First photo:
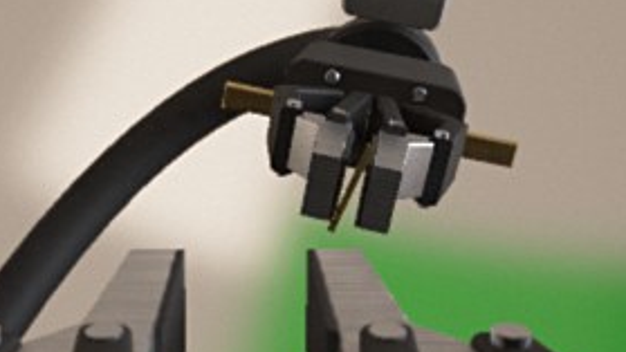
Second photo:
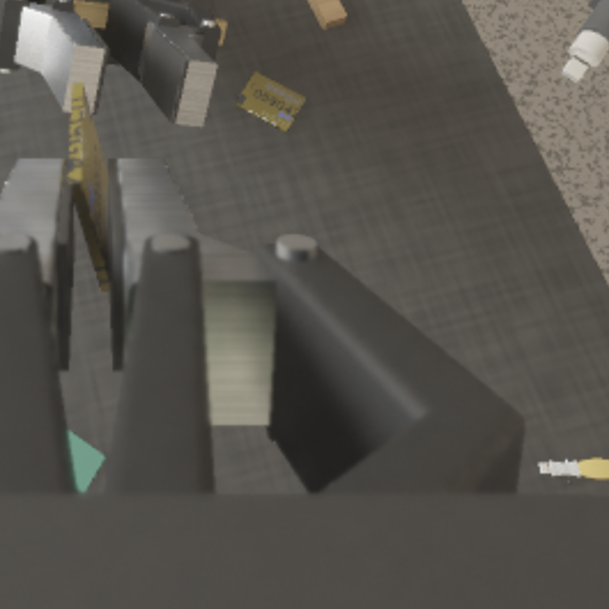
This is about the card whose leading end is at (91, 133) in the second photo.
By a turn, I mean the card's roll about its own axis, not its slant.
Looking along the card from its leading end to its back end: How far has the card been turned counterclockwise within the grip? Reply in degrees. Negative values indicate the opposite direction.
-13

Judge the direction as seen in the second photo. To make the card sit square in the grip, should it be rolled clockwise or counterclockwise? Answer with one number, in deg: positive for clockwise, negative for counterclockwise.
13

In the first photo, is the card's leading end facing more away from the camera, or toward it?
toward

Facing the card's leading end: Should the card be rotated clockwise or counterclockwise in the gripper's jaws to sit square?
counterclockwise
